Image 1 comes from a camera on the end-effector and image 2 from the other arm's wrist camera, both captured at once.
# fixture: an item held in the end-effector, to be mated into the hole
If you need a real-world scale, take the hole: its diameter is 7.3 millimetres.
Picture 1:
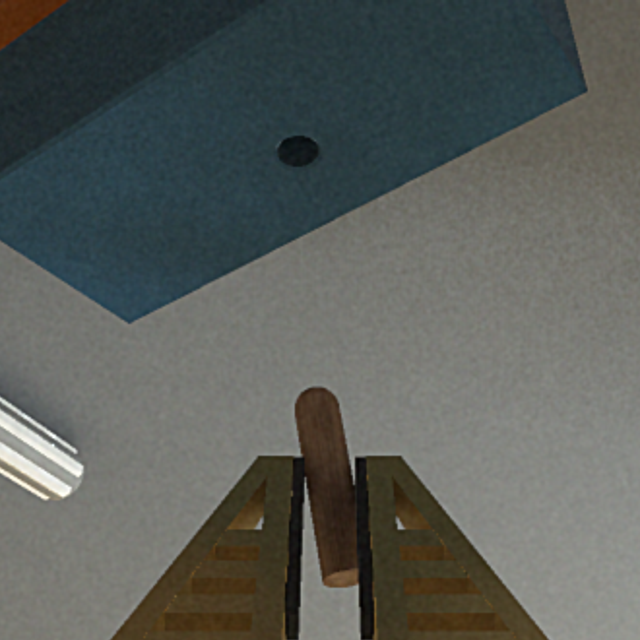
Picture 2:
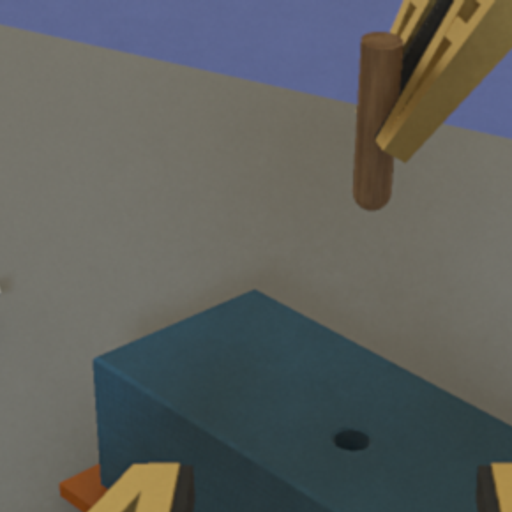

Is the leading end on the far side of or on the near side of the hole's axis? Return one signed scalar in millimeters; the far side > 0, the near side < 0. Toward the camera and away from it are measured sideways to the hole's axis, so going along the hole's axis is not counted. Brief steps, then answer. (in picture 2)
Picture 2: leading end at [370, 208], hole at [352, 438]
Picture 1: leading end at [313, 390], hole at [298, 154]
Let g be the gap along the axis, d the offset away from picture 2's camera, and s the offset to the right in picture 2
s ≈ 0.7 mm
In picture 2 it looks 39.7 mm out along the axis: 0.83 g + 0.57 d = 39.7
In picture 1 it looks -0.3 mm across the axis (right is positive): -0.96 d + 0.27 s = -0.3
Solving: g = 47.5 mm, d = 0.5 mm
=> +0.5

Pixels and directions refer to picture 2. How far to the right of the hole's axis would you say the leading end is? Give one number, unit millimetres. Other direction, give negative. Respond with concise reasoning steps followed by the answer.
Leading end at [370, 208], hole at [352, 438]
Gap along the axis ≈ 47.7 mm
Pushed straight in, it lands at [355, 436]
Its miss has a component of 3.4 px right
Scale that way ≈ 5.21 px/mm
Offset = 3.4 / 5.21 = 0.7 mm
=> +0.7

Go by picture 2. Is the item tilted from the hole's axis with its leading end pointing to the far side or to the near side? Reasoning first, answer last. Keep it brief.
If it were straight, the item would be seen about 65° from end-on
It's seen about 60° from end-on
Its rear end leans 65 - 60 = 5° to the near side, so its leading end points to the far side
=> far side
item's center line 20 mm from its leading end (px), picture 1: [335, 511]
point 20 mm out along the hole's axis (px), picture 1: [305, 246]
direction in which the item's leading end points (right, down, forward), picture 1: [-0.16, -0.88, 0.44]
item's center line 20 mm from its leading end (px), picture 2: [378, 100]
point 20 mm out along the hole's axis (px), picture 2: [358, 348]
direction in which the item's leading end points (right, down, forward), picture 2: [-0.04, 0.75, 0.66]
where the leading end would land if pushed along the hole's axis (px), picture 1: [296, 150]

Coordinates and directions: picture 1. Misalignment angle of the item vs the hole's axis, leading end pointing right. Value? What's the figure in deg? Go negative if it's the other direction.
-5

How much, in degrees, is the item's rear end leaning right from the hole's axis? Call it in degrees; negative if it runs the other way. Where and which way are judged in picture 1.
+5

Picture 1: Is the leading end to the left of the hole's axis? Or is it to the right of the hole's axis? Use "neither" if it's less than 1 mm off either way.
neither
